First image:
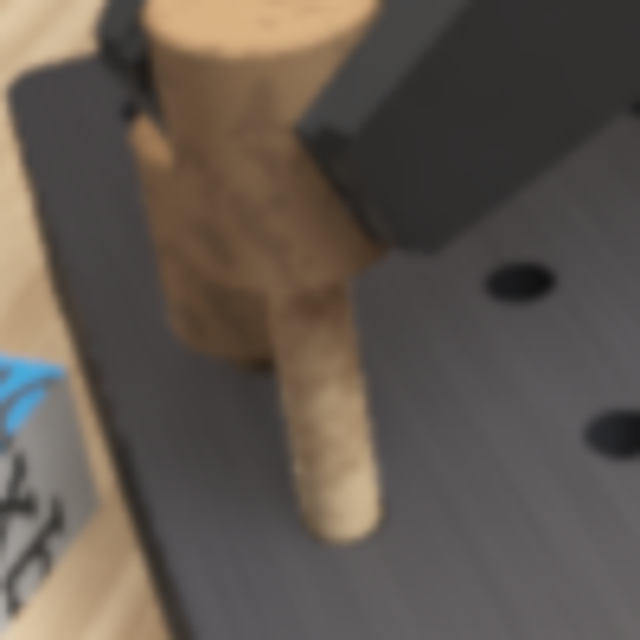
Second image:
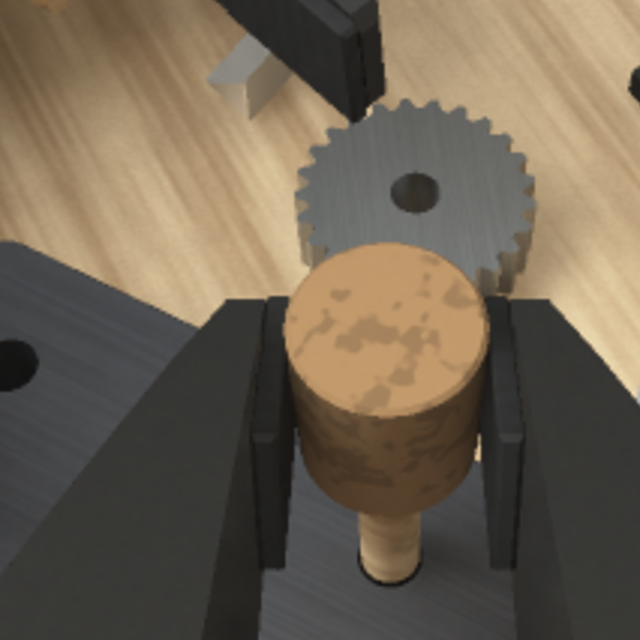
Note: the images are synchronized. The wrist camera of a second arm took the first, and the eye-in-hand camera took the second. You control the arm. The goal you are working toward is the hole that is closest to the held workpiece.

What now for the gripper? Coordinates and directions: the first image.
It's lined up and straight, so slide it straight in.
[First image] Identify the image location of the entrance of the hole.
x=343, y=515
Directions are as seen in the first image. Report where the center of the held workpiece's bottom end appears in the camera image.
x=341, y=515
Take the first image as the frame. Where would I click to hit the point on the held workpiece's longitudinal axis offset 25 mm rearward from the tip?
x=306, y=291
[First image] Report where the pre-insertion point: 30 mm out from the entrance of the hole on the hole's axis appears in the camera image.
x=300, y=242
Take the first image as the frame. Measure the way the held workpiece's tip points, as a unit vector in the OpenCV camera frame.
[0.09, 0.79, 0.61]
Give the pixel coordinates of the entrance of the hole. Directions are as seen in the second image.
x=390, y=557
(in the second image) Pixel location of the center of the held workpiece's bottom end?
x=390, y=555
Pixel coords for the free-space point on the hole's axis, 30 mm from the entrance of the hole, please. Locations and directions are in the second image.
x=389, y=444
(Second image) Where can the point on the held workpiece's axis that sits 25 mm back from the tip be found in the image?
x=388, y=463
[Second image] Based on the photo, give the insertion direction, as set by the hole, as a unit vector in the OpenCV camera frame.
[0.00, 0.47, 0.88]
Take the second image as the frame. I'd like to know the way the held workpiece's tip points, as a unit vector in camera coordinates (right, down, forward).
[0.01, 0.47, 0.88]
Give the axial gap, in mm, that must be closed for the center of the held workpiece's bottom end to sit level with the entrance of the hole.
0.2 mm
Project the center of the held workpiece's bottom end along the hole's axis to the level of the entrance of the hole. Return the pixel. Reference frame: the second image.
x=390, y=555
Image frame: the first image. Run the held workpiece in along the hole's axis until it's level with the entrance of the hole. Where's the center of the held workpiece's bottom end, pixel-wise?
x=342, y=516
